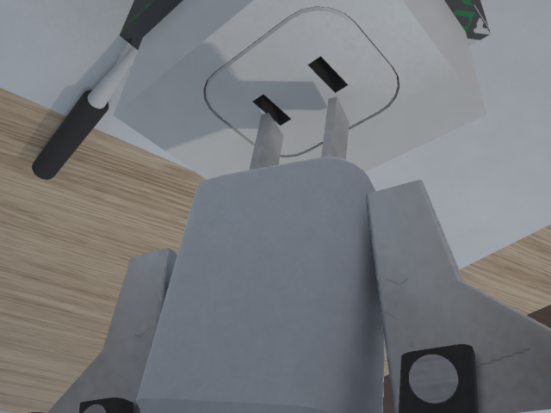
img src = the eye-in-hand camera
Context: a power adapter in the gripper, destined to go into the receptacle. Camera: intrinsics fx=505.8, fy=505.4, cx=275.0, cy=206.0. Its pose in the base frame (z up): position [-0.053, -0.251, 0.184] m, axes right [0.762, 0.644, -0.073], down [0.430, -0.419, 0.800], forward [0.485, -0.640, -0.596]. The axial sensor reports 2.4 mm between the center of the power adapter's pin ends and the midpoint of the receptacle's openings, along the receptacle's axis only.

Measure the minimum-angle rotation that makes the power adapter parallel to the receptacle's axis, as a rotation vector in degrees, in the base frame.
[-6, 1, 0]

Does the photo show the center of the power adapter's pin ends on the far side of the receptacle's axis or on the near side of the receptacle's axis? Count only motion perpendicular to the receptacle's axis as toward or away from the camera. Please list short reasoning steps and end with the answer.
Leading end at x=305, y=116, receptacle at x=299, y=93
Gap along the axis ≈ 2.4 mm
Pushed straight in, it lands at x=305, y=107
Its miss has a component of 13.5 px to the far side
Scale that way ≈ 4.34 px/mm
Offset = 13.5 / 4.34 = 3.1 mm
=> far side

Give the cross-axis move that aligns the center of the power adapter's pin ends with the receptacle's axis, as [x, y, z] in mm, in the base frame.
[-3.0, 1.5, 0.0]

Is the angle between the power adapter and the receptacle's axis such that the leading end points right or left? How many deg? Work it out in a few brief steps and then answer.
Leading end at x=305, y=116
30 mm back along its center line: x=281, y=269
If it were straight, that would be at x=297, y=264
The difference has a component of 15.3 px left
At about 7.02 px/mm, that's 15.3 / 7.02 = 2.2 mm
Its back end leans asin(2.2 / 30) = 4° that way, so its leading end points right
=> 4 degrees right

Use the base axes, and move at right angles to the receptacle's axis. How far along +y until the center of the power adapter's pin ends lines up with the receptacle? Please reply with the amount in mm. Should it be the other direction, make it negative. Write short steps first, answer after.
Move right ≈ -1.3 mm, along [0.77, 0.64, 0.00]
Move to the far side ≈ -3.1 mm, along [0.64, -0.77, 0.00]
y: -1.3 × 0.64 + -3.1 × -0.77 = 1.6 mm
=> 1.6

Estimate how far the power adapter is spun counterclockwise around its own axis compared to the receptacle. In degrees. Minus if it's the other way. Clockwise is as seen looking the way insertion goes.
-17

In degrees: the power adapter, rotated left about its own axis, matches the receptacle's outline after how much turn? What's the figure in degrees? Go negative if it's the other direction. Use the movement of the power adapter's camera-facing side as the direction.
17

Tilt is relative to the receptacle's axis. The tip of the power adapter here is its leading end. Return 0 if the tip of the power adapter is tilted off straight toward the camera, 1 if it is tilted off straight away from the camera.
0

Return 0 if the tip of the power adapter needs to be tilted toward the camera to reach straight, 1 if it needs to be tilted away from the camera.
1

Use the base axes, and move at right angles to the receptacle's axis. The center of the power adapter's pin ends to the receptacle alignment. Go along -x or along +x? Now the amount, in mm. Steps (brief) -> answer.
Move right ≈ -1.3 mm, along [0.77, 0.64, 0.00]
Move to the far side ≈ -3.1 mm, along [0.64, -0.77, 0.00]
x: -1.3 × 0.77 + -3.1 × 0.64 = -3.0 mm
=> 3.0 mm -x

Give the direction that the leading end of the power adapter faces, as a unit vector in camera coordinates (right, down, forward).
[0.14, -0.83, 0.54]
